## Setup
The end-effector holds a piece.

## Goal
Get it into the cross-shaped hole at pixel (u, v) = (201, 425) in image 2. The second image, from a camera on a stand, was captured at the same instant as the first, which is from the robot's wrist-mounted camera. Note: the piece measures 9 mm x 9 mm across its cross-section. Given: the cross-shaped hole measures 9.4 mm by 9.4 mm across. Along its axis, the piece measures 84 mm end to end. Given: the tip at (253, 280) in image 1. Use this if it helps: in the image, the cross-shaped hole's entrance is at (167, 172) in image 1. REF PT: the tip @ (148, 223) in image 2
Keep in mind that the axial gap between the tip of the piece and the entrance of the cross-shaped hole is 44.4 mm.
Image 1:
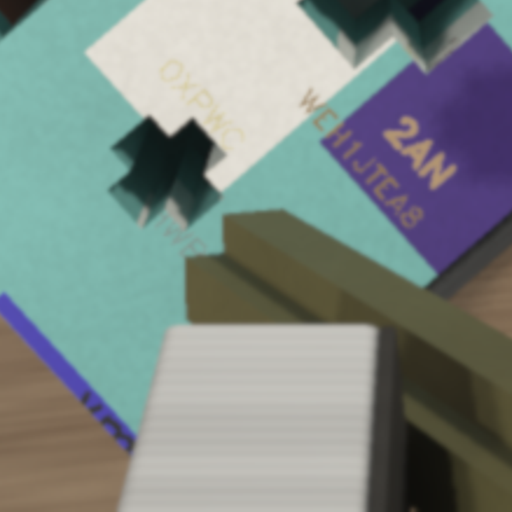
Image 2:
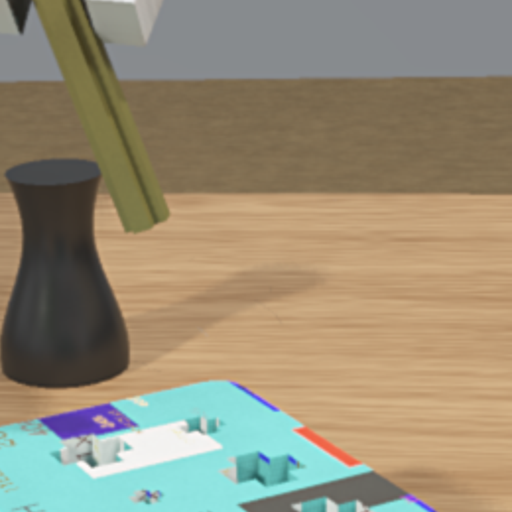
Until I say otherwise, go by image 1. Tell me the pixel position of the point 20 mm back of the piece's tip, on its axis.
(351, 348)
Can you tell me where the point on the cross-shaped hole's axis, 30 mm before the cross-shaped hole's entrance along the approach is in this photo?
(132, 265)
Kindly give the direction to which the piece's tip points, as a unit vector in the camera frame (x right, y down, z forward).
[-0.40, -0.01, 0.92]
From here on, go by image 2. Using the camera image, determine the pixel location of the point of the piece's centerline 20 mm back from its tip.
(112, 132)
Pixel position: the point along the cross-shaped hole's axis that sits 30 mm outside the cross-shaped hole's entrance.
(197, 289)
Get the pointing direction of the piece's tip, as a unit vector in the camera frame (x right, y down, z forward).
[0.37, 0.89, 0.28]
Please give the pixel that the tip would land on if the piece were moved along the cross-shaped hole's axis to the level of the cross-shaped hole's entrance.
(156, 427)
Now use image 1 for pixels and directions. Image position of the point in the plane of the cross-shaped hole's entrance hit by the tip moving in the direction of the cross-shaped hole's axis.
(277, 140)
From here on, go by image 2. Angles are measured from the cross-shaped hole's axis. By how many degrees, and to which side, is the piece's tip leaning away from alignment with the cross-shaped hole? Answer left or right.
19 degrees, right
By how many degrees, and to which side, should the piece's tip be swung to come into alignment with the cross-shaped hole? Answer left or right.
19 degrees, left
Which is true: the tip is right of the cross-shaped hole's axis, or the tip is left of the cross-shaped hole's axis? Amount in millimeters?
10 mm left
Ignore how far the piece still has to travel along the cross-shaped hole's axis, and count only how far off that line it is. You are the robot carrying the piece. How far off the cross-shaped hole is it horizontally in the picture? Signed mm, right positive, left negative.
-10 mm
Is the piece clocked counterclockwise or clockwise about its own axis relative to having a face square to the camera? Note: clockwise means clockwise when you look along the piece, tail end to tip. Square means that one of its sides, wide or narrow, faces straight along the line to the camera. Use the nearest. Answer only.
clockwise
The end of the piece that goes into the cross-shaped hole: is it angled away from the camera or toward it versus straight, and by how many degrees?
Toward the camera, 2°
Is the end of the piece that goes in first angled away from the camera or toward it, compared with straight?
toward
